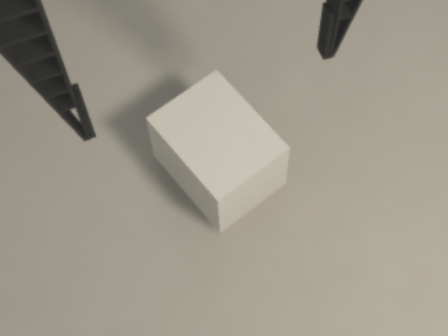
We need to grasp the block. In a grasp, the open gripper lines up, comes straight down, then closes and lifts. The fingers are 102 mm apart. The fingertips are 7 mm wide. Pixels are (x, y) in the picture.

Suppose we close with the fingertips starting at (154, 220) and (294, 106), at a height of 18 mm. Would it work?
Yes
